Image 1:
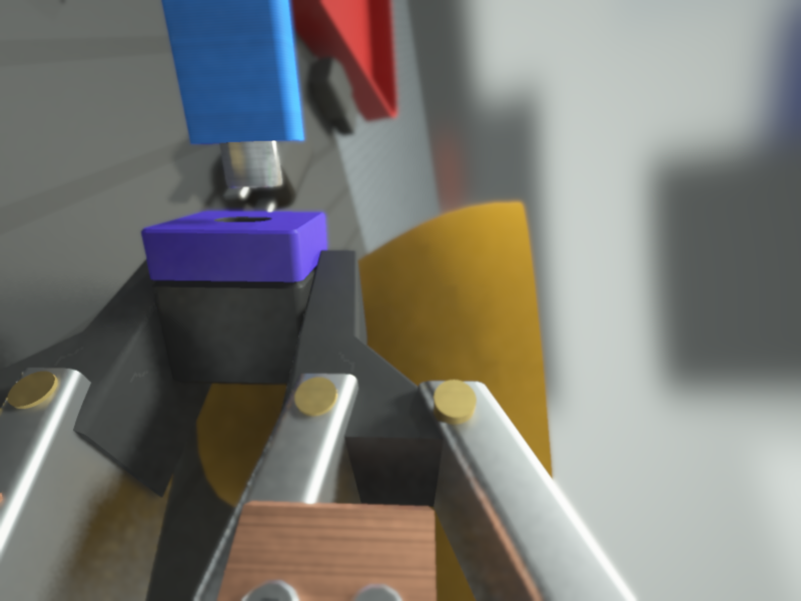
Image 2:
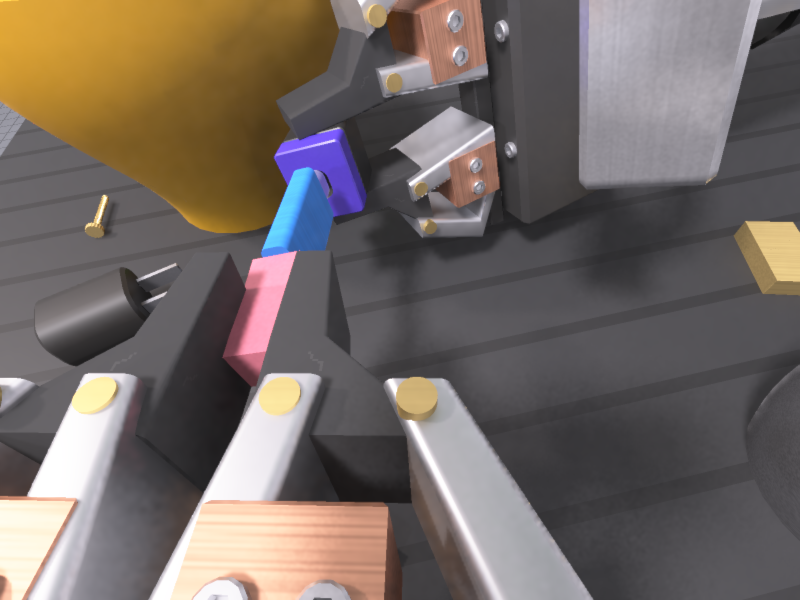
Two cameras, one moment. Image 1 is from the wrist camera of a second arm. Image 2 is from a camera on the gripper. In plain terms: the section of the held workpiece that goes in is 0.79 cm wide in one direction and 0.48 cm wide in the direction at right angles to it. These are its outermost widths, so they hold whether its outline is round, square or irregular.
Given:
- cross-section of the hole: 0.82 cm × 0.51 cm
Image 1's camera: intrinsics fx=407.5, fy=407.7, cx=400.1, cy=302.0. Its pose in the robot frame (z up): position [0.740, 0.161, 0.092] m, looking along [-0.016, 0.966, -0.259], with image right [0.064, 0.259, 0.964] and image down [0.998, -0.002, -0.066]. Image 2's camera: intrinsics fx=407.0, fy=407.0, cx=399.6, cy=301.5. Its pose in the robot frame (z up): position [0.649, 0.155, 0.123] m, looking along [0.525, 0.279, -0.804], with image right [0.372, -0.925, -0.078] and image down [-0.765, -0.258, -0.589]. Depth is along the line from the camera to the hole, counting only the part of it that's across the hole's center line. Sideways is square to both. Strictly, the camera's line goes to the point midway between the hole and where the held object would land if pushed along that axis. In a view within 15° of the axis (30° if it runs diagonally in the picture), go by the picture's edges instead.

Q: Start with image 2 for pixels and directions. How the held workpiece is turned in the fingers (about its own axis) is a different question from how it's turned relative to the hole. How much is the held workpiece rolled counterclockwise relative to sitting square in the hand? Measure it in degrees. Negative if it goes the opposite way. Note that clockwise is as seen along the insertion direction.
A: 12
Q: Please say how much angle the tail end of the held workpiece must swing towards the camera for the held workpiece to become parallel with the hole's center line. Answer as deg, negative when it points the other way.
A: 1
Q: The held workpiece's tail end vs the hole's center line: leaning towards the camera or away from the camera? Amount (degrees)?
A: away, 1°
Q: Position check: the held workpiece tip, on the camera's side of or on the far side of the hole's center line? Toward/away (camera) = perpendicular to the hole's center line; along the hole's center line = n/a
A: camera's side
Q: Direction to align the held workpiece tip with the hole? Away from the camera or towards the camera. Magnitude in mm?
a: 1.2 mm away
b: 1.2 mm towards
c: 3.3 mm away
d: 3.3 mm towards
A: c
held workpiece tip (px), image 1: [255, 186]
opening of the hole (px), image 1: [243, 219]
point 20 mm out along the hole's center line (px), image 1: [224, 71]
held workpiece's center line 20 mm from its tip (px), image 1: [229, 23]
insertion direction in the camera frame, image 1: [0.00, 0.94, 0.35]
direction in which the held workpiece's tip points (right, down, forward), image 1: [0.04, 0.93, 0.36]
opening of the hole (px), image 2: [320, 184]
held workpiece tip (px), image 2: [318, 182]
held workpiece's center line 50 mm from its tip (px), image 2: [270, 332]
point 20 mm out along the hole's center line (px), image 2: [305, 226]
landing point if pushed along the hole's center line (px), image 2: [321, 173]
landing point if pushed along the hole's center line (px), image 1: [259, 221]
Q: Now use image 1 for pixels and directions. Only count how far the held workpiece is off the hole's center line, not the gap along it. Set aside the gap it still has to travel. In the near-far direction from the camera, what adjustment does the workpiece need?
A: Move it farther from the camera.
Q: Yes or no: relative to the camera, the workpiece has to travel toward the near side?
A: No
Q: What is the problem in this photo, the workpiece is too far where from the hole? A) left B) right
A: B
